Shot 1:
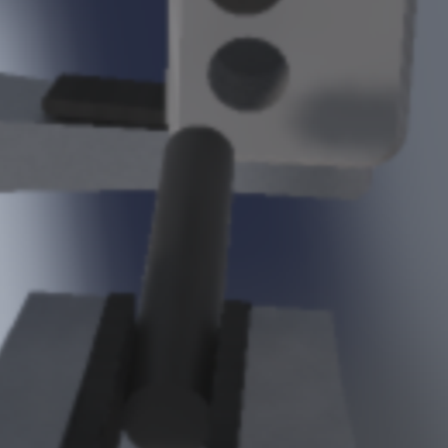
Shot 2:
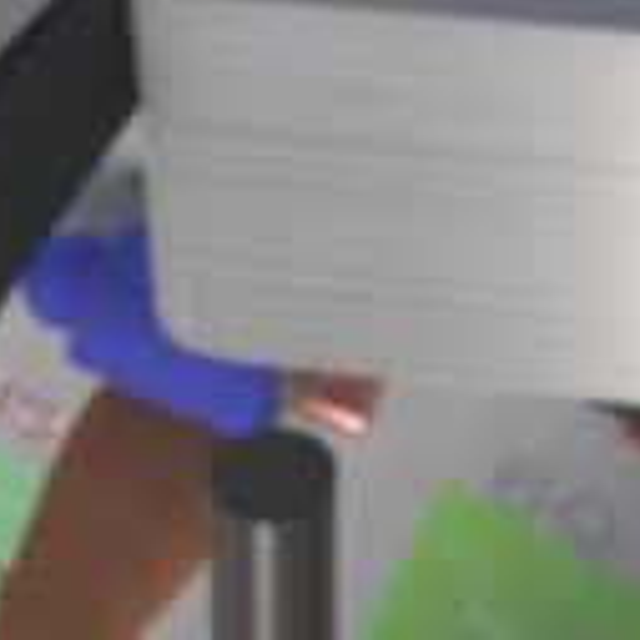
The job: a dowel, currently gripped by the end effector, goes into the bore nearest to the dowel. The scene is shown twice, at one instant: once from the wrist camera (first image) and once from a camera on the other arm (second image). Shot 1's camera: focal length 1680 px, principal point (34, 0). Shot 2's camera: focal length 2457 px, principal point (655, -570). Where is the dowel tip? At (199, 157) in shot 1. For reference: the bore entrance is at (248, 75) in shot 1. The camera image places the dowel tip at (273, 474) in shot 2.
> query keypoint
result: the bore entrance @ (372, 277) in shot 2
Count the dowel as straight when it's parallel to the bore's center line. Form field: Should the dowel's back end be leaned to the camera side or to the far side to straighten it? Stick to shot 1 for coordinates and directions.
The back end should be leaned 3° to the camera side.

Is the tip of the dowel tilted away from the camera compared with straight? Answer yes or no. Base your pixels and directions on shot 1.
no

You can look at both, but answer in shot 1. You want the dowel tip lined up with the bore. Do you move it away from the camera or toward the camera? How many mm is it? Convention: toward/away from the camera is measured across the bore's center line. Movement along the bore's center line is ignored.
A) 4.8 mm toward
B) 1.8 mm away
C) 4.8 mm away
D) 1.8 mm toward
A

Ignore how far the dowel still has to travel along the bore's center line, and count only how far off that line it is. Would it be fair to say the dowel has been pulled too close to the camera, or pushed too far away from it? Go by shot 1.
pushed

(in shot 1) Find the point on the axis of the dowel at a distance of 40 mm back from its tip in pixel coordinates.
(167, 420)

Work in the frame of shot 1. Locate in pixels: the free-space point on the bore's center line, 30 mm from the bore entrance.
(237, 218)

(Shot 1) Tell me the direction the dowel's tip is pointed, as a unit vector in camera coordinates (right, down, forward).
[0.15, -0.38, 0.91]

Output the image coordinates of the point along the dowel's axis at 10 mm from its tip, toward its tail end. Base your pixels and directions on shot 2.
(274, 621)

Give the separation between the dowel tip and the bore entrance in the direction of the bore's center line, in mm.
9.5 mm

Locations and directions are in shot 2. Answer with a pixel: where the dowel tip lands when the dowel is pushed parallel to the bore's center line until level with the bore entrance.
(264, 324)

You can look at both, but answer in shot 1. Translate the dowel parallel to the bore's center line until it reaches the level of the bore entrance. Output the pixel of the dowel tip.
(204, 115)

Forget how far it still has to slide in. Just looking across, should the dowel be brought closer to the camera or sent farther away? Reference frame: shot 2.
farther away
